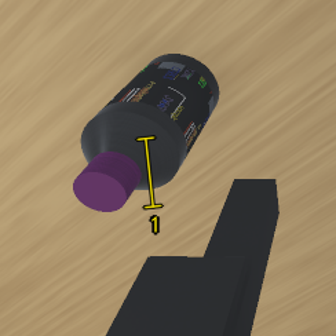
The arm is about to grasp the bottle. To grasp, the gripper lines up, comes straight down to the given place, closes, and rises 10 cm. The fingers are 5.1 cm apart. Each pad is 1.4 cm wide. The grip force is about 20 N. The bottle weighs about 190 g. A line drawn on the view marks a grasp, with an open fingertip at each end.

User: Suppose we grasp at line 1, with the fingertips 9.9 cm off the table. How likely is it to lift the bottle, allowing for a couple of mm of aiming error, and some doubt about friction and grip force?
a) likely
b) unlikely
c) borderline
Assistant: b
